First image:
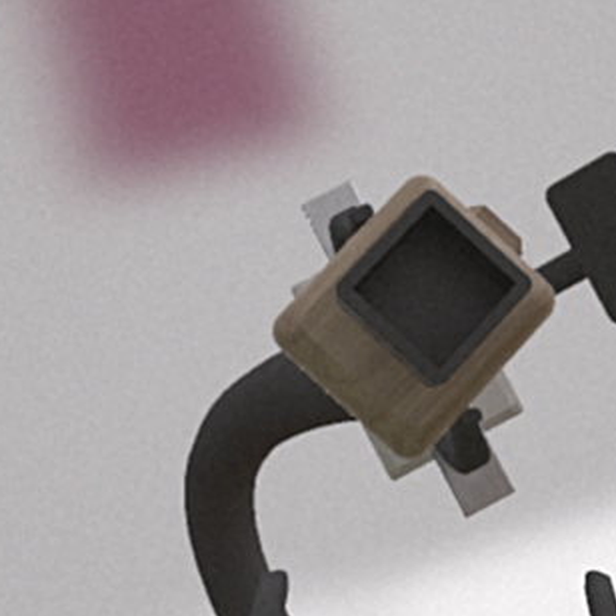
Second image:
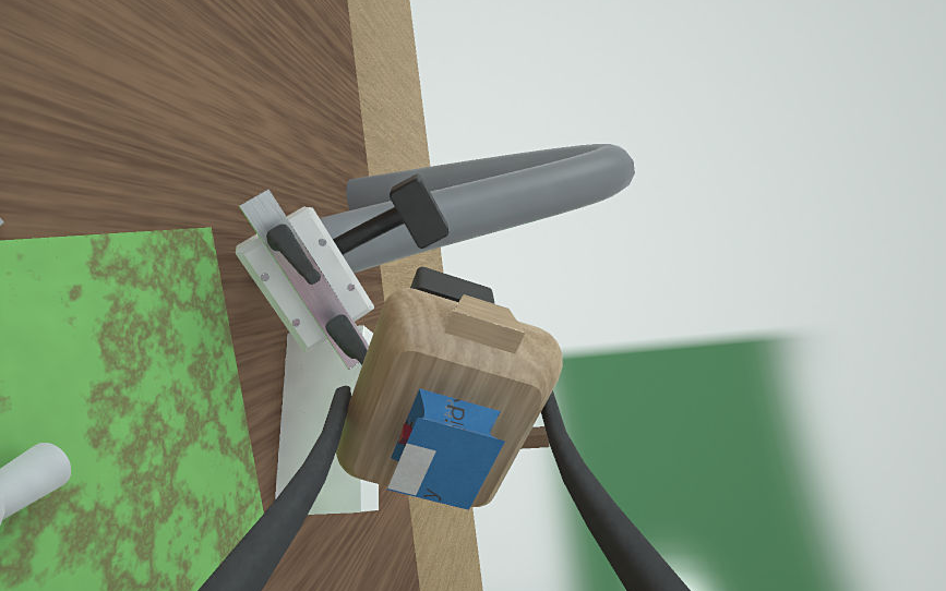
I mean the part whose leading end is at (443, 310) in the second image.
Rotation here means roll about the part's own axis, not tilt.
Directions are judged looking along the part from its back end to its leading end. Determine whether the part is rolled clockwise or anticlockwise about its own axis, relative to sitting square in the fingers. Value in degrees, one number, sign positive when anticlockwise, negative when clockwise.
-19.5
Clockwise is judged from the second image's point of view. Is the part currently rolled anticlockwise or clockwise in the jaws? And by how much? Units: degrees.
Clockwise, 19.5°
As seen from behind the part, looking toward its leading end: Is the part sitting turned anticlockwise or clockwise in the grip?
Clockwise
